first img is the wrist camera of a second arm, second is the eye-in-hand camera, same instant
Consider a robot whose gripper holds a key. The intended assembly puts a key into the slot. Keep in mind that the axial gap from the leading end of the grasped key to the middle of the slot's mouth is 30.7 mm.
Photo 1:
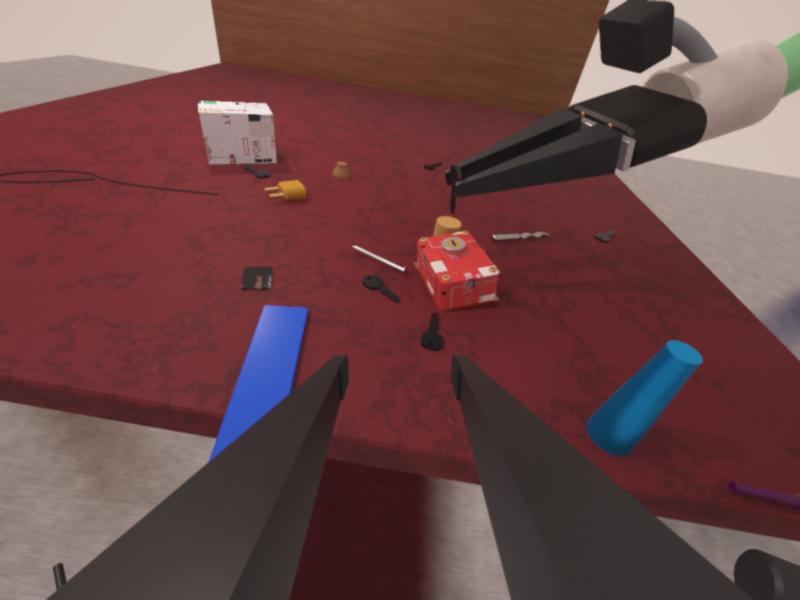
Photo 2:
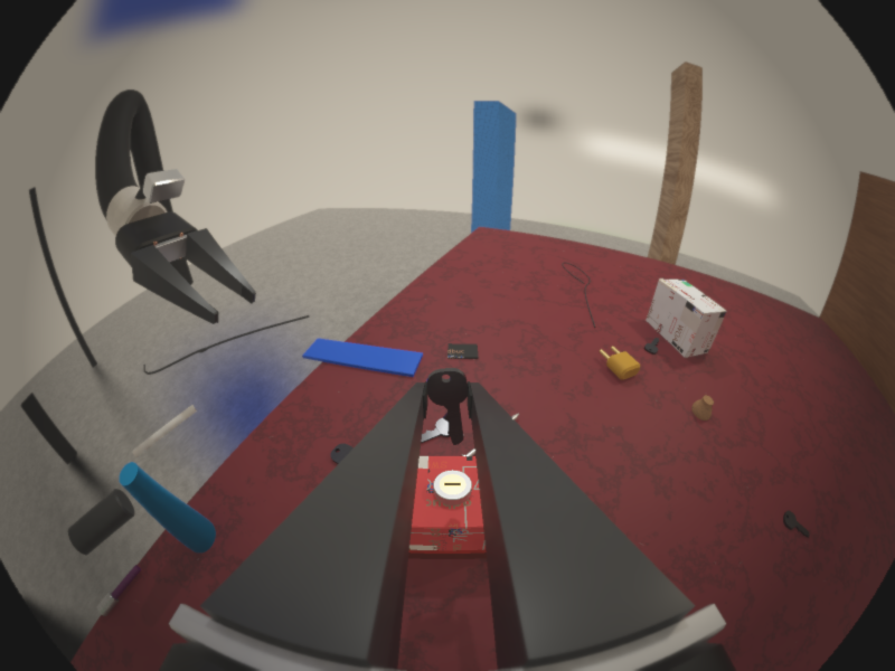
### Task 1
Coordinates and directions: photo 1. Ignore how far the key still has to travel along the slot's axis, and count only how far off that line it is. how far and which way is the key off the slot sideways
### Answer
3 mm left
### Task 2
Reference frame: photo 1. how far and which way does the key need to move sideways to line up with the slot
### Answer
3 mm right
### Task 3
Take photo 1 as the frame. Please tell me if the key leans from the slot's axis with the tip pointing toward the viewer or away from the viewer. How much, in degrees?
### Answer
7.5 degrees away
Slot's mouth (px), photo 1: (453, 243)
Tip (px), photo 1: (452, 213)
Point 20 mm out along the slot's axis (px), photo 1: (455, 224)
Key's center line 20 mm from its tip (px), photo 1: (454, 193)
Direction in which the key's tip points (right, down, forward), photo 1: [0.04, 0.65, 0.75]
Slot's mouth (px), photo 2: (452, 484)
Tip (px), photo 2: (455, 443)
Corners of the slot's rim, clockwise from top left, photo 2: (444, 482), (460, 482), (461, 485), (444, 485)
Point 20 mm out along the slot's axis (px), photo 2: (453, 461)
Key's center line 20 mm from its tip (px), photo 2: (451, 412)
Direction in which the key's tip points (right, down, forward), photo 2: [0.12, 0.92, 0.38]
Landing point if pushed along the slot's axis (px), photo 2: (454, 480)
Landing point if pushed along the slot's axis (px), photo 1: (450, 243)
